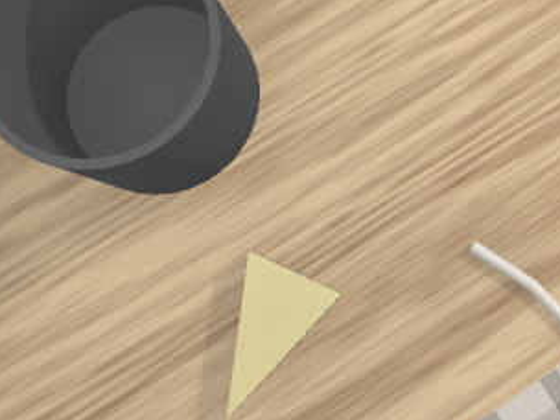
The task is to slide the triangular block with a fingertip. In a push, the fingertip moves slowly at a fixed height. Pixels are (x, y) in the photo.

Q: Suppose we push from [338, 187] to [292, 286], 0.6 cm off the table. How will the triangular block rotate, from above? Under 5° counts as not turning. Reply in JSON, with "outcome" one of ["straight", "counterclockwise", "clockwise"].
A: {"outcome": "straight"}
